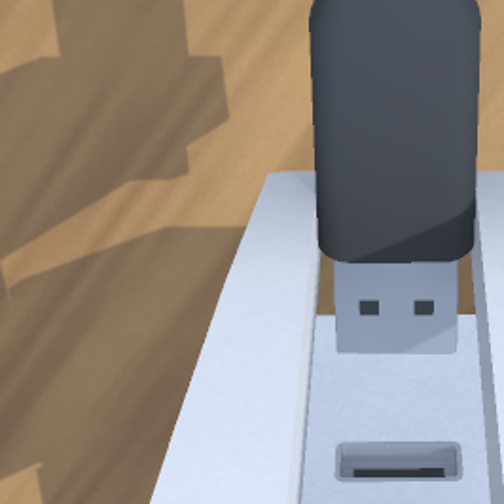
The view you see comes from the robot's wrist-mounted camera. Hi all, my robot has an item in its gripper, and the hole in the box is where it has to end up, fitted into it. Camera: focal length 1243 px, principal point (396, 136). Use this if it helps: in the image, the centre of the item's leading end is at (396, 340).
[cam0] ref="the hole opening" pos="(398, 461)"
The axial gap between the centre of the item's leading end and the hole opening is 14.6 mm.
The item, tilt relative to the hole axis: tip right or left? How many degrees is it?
0 deg

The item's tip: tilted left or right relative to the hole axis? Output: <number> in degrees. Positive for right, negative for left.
0

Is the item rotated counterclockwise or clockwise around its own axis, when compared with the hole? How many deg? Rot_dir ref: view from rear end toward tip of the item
1 deg clockwise

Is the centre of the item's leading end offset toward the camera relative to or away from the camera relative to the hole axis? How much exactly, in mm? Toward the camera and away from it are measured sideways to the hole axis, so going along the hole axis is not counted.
2 mm away

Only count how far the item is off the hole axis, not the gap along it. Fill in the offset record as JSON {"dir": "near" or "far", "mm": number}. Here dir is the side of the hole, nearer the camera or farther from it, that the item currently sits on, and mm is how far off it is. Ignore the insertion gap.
{"dir": "far", "mm": 2}

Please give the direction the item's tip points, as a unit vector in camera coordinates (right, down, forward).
[0.00, 0.88, 0.48]

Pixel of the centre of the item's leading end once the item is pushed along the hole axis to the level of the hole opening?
(396, 450)
